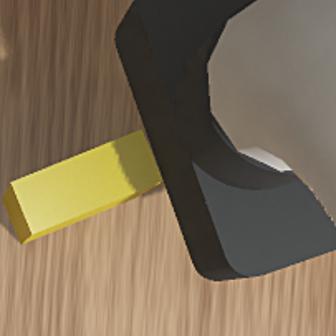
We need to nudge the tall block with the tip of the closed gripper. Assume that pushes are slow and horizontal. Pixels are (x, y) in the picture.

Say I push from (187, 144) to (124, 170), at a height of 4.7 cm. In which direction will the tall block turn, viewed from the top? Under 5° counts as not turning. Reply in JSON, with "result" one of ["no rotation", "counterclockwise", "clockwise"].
{"result": "no rotation"}
